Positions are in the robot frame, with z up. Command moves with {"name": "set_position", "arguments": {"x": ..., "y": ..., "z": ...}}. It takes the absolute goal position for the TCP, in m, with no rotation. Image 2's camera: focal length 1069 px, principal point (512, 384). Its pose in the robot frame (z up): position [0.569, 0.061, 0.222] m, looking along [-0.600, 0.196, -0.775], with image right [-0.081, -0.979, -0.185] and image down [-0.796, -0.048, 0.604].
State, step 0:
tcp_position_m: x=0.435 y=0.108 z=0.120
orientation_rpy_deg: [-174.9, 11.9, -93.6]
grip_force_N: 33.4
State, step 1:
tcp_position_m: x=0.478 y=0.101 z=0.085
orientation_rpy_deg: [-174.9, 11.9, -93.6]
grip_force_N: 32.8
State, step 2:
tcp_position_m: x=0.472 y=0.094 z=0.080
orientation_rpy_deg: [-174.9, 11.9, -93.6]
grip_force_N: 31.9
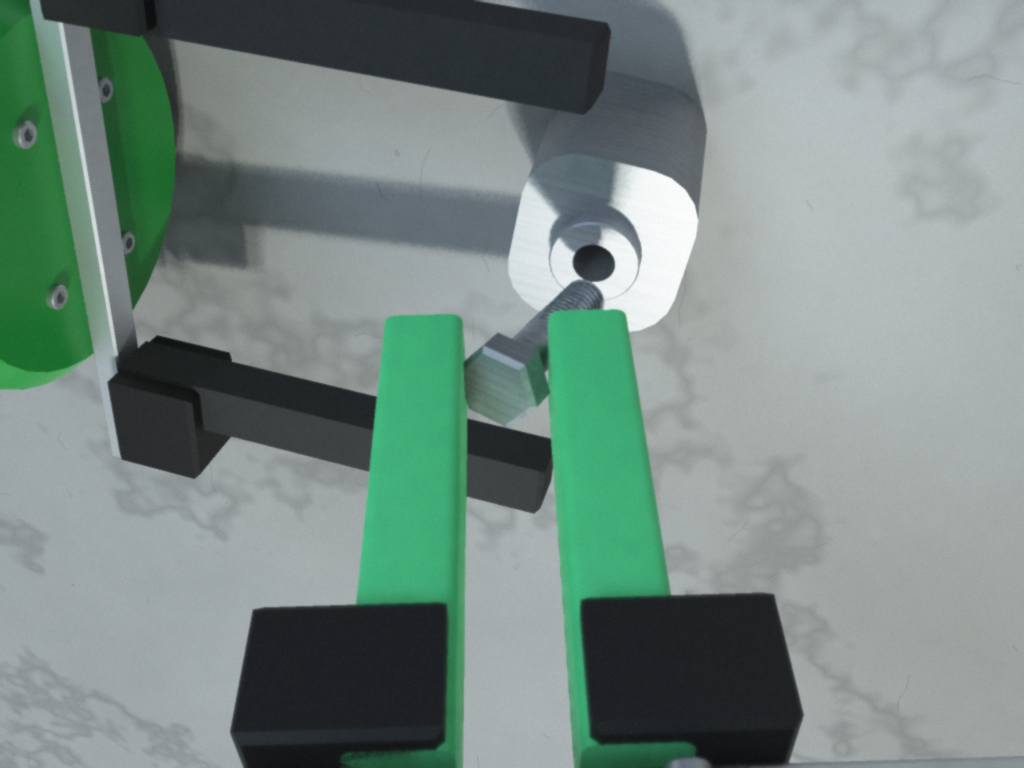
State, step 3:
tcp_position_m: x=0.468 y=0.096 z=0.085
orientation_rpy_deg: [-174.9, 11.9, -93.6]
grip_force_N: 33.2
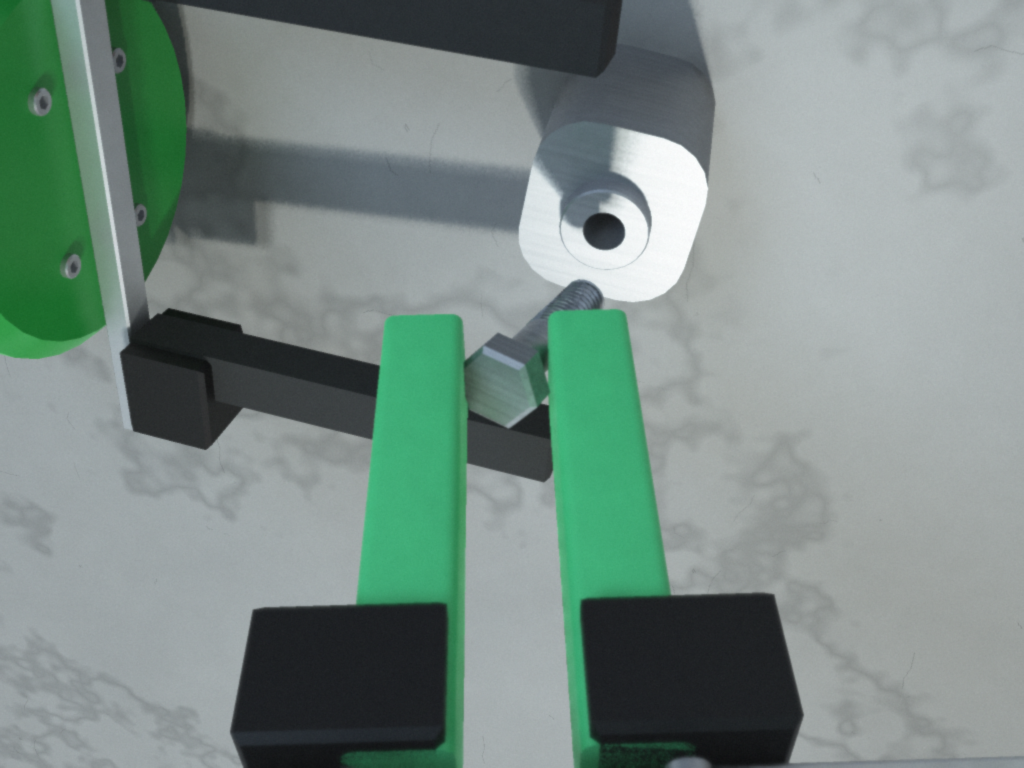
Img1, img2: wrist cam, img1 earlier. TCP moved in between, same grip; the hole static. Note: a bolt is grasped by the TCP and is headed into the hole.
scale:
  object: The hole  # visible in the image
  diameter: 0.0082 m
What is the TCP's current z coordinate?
0.085 m
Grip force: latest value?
33.2 N
